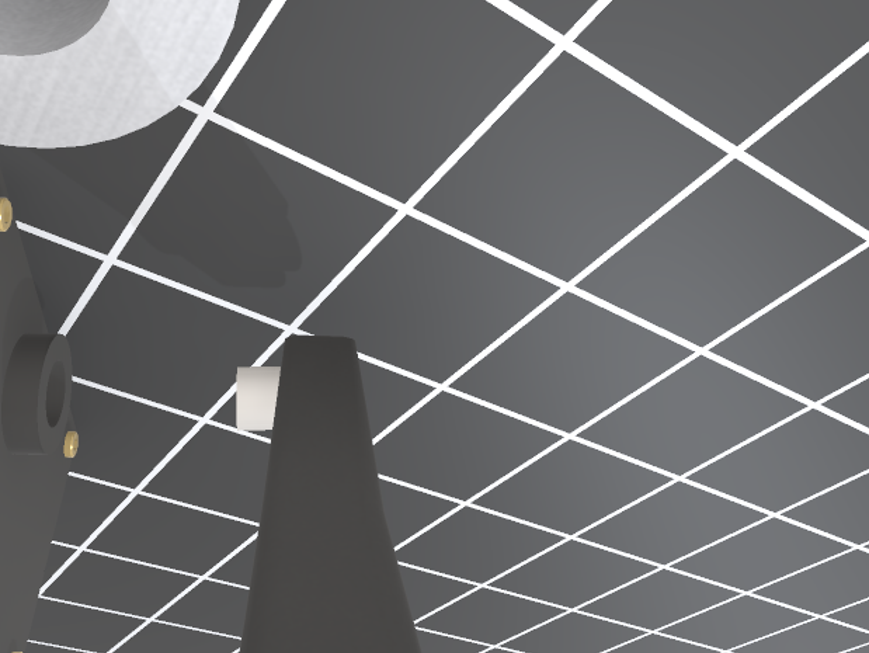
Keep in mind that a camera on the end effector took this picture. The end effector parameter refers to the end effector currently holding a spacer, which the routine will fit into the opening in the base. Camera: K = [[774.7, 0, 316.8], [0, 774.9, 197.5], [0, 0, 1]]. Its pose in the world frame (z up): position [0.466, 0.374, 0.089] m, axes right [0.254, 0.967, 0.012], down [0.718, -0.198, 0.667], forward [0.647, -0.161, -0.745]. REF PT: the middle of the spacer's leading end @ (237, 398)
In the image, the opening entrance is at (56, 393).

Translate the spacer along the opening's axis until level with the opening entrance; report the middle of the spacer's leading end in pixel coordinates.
(46, 395)
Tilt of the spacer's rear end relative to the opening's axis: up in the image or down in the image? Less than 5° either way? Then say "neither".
neither
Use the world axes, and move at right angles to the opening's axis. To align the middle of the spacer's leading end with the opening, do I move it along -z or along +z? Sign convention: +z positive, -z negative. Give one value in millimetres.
-3
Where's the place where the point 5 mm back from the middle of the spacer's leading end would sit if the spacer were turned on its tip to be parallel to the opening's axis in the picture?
(268, 399)
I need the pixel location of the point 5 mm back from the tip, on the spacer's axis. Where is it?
(268, 397)
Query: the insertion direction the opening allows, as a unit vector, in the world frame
[-0.30, -0.95, 0.00]
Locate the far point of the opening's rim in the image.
(64, 393)
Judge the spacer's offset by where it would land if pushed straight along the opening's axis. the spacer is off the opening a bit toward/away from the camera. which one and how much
toward, 6 mm
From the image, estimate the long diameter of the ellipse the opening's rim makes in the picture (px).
68 px
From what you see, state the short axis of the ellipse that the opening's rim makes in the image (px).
18 px
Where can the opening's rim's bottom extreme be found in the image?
(52, 427)
